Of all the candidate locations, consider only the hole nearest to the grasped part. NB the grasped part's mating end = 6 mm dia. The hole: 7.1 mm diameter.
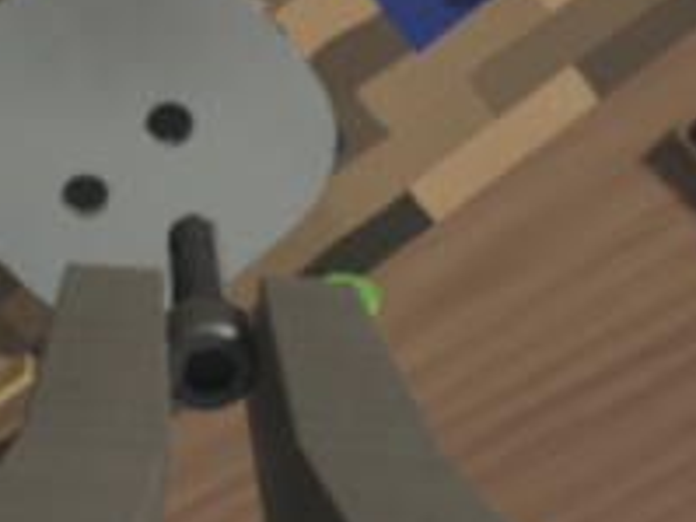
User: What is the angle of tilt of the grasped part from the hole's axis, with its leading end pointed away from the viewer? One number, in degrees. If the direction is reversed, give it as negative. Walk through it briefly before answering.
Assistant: If it were straight, the grasped part would be seen about 28° from end-on
It's seen about 28° from end-on
Its back end leans 28 - 28 = 0°
Answer: 0
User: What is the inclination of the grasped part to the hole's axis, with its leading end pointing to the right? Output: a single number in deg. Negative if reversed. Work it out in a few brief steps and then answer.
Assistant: Leading end at [193, 236]
20 mm back along its center line: [204, 333]
If it were straight, that would be at [214, 334]
The difference has a component of 10.0 px to the left
At about 10.31 px/mm, that's 10.0 / 10.31 = 1.0 mm
Its back end leans asin(1.0 / 20) = 3° that way, so its leading end points to the right
Answer: 3
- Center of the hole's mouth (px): [169, 125]
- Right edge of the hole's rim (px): [193, 120]
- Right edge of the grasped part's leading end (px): [218, 231]
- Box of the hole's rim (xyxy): [144, 102, 193, 147]
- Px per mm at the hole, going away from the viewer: 6.5
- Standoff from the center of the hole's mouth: 34.1 mm
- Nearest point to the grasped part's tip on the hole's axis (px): [193, 239]
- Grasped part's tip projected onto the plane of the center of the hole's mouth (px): [169, 122]
